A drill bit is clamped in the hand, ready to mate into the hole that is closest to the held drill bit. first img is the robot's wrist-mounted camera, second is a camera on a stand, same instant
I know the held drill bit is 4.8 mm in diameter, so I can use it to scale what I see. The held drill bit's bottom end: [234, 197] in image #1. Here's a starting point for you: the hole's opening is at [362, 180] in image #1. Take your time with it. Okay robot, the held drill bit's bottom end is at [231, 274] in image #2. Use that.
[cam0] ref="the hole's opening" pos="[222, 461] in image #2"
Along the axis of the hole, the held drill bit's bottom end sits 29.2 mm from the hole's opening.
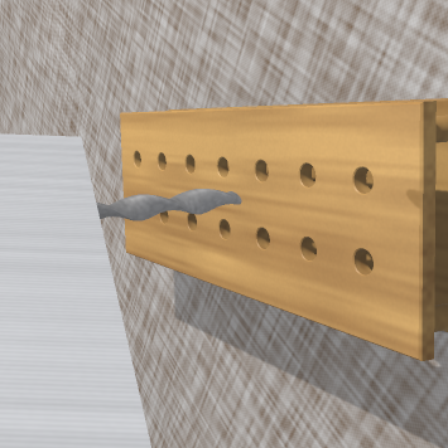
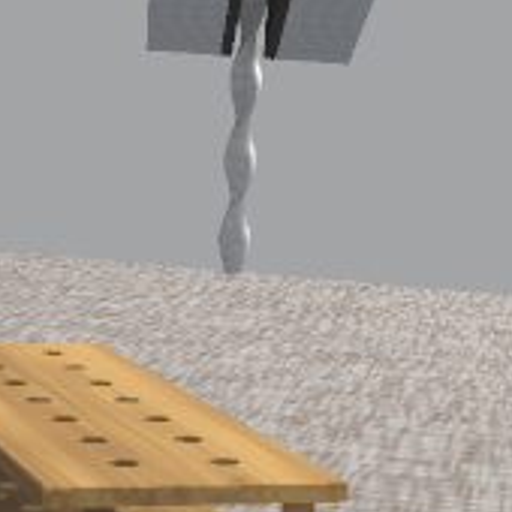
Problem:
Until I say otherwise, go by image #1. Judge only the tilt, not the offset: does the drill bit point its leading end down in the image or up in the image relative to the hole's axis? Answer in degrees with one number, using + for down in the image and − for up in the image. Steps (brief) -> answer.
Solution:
Leading end at [234, 197]
20 mm back along its center line: [136, 208]
If it were straight, that would be at [136, 208]
The difference has a component of 0.0 px up in the image
At about 5.61 px/mm, that's 0.0 / 5.61 = 0.0 mm
Its tail end leans asin(0.0 / 20) = 0° that way
=> 0
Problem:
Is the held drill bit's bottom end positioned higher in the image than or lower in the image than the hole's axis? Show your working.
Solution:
Leading end at [234, 197], hole at [362, 180]
Gap along the axis ≈ 29.2 mm
Pushed straight in, it lands at [363, 184]
Its miss has a component of 3.7 px down in the image
Scale that way ≈ 5.07 px/mm
Offset = 3.7 / 5.07 = 0.7 mm
=> lower
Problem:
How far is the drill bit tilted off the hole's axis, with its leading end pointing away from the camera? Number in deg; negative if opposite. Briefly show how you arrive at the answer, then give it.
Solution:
Leading end at [234, 197]
20 mm back along its center line: [136, 208]
If it were straight, that would be at [136, 208]
The difference has a component of 0.0 px towards the camera
At about 2.49 px/mm, that's 0.0 / 2.49 = 0.0 mm
Its tail end leans asin(0.0 / 20) = 0° that way
=> 0
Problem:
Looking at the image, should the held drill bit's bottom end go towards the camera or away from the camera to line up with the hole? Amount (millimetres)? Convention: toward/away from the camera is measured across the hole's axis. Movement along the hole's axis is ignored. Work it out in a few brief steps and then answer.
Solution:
Image #1: leading end at [234, 197], hole at [362, 180]
Image #2: leading end at [231, 274], hole at [222, 461]
Let g be the gap along the axis, d the offset away from image #1's camera, and s the offset downward in image #1
s ≈ 0.7 mm
In image #1 it looks 21.7 mm out along the axis: 0.75 g + 0.66 d = 21.7
In image #2 it looks 28.4 mm out along the axis: 0.98 g + 0.18 d - 0.11 s = 28.4
Solving: g = 29.1 mm, d = -0.2 mm
=> away, 0.2 mm
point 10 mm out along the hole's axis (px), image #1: [320, 185]
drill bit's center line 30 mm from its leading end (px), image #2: [246, 74]
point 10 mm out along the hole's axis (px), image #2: [226, 397]
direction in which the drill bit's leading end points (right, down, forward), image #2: [-0.07, 0.98, 0.18]
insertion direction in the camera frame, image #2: [-0.07, 0.98, 0.18]
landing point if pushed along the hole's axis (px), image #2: [218, 461]
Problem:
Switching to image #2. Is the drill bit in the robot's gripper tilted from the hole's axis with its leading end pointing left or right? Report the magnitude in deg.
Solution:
0 degrees
